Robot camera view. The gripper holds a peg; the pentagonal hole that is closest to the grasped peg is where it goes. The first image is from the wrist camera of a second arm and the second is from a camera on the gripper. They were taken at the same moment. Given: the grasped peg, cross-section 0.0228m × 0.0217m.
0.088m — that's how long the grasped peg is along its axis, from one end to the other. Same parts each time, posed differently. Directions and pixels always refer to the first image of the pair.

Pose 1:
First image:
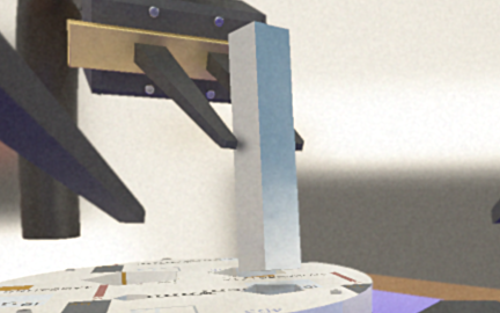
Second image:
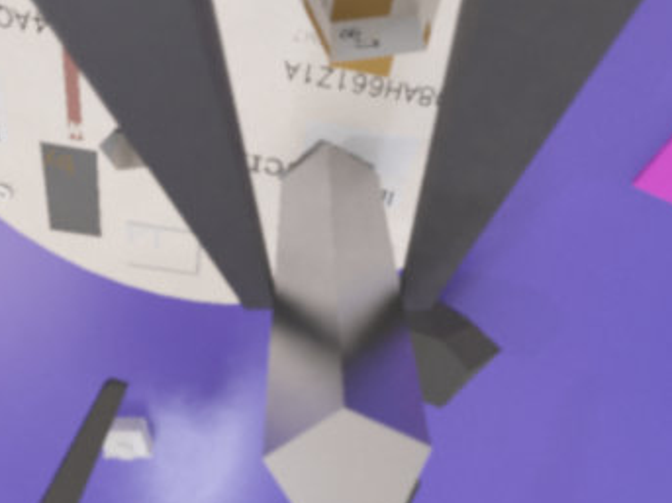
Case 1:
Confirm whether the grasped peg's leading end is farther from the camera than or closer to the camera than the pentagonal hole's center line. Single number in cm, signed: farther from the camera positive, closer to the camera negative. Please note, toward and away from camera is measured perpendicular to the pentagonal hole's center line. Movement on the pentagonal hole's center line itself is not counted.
0.24
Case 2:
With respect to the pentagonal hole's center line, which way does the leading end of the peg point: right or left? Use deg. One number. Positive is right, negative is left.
2

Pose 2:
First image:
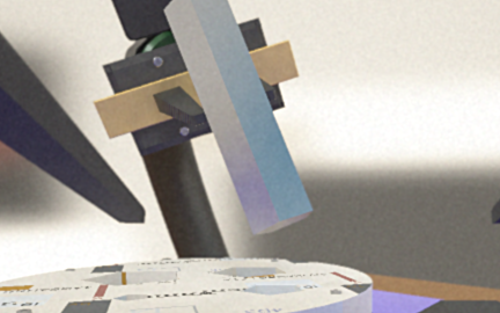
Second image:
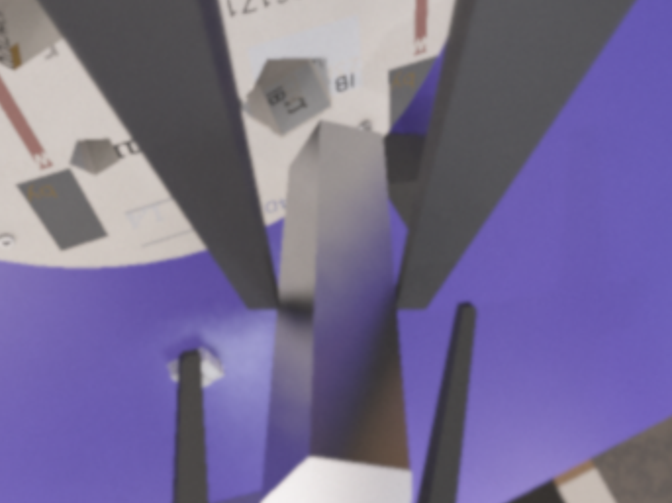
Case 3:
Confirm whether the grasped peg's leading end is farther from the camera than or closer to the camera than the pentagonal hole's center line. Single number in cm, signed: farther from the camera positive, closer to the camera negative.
-0.09
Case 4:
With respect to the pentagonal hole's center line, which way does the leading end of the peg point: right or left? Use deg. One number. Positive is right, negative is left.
21

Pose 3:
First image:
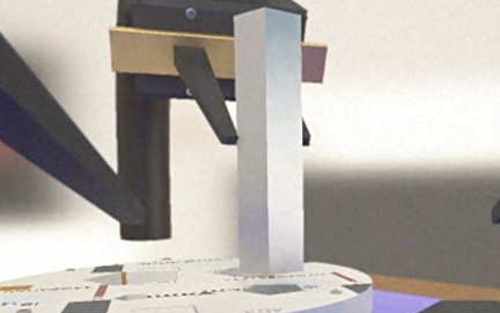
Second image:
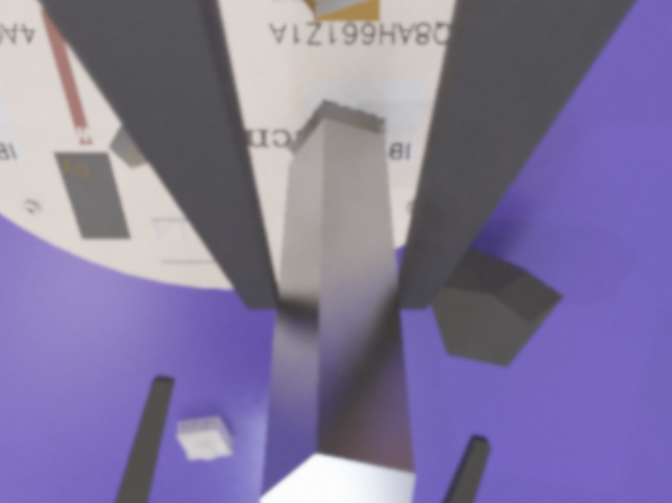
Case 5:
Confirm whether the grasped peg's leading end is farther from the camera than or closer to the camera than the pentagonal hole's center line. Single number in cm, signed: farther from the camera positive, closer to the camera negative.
0.00
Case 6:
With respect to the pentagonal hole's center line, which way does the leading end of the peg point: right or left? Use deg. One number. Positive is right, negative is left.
0

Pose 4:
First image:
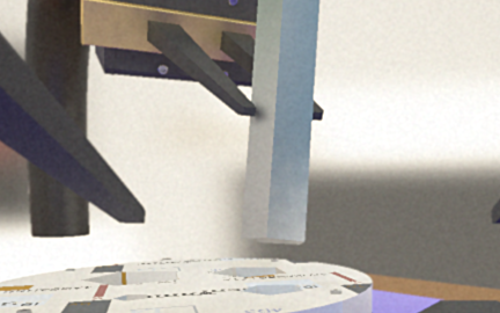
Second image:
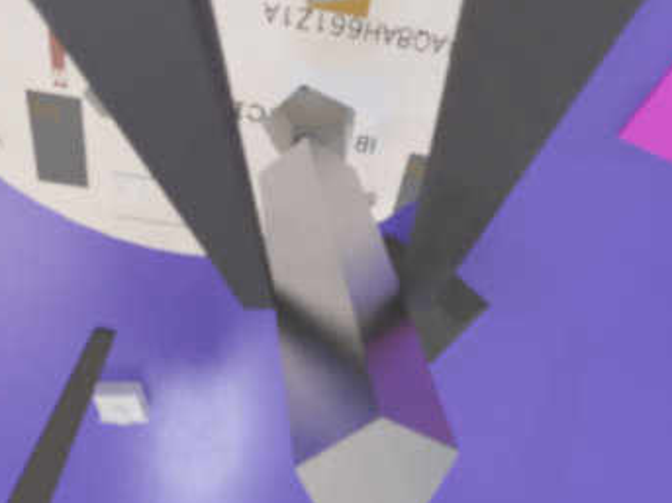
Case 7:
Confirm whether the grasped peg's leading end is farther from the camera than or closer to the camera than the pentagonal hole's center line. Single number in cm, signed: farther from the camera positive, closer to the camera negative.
-0.37
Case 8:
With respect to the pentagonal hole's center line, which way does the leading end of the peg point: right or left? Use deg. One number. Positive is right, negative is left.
-5

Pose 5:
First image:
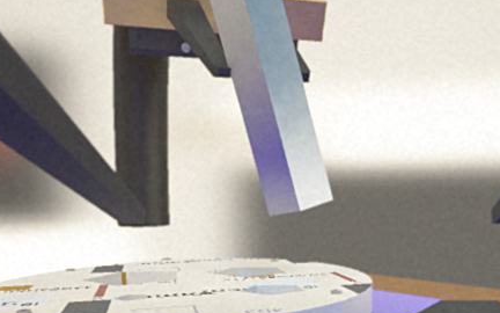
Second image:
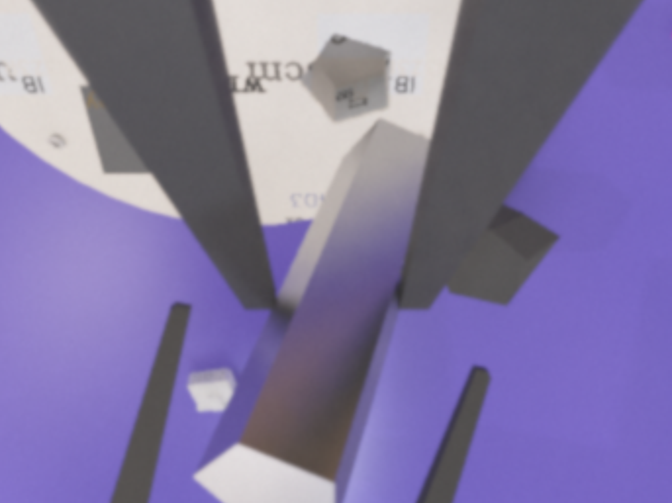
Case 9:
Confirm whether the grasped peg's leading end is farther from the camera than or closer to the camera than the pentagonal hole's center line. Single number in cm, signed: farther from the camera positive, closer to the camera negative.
-0.28
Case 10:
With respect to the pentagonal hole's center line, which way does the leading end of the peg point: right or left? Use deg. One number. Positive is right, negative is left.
14
